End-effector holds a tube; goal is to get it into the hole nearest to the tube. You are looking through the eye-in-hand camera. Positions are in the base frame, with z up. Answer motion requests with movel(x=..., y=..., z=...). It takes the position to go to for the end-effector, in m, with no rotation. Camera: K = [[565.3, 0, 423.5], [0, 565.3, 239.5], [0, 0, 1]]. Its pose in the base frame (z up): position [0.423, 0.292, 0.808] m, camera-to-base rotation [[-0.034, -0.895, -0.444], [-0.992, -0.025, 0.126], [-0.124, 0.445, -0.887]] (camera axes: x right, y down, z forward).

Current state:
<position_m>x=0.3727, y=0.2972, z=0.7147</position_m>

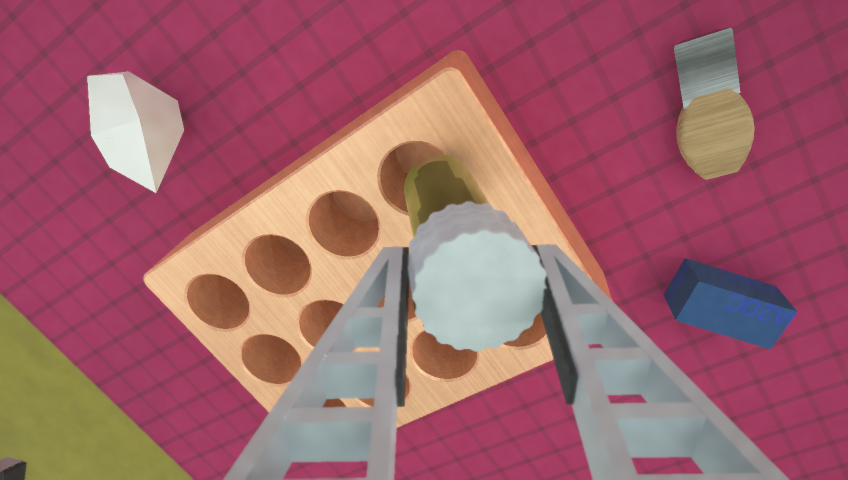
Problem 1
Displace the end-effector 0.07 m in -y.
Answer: movel(x=0.3727, y=0.2272, z=0.7147)
